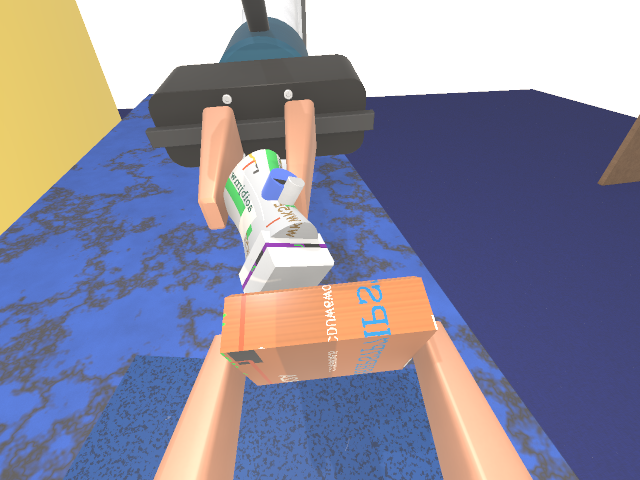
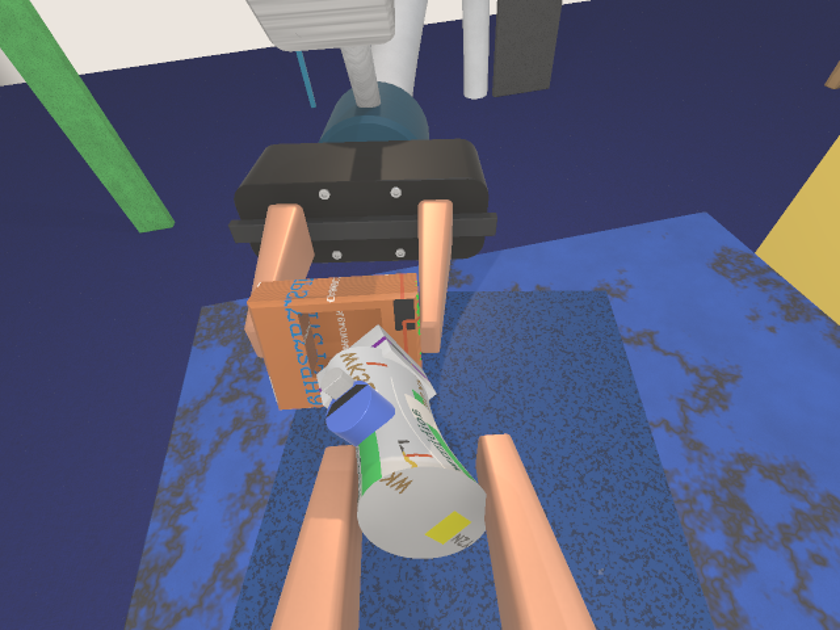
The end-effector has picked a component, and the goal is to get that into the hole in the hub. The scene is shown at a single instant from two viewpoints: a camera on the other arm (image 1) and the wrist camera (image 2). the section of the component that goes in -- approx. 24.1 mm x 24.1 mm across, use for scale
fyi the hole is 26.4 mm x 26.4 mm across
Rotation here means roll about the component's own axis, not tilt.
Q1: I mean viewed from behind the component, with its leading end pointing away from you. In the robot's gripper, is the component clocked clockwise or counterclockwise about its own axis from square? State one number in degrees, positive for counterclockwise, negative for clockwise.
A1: 31.9

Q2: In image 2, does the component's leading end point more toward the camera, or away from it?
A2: Away

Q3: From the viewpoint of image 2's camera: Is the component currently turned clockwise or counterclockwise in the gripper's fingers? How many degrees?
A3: Counterclockwise, 31.9°
